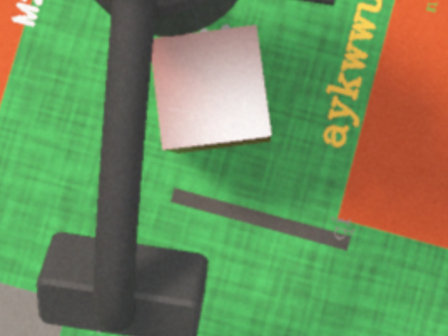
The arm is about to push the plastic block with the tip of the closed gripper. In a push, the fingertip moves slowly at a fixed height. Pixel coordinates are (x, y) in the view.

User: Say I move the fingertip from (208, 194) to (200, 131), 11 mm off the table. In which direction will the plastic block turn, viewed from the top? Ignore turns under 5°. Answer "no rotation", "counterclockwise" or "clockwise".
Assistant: clockwise
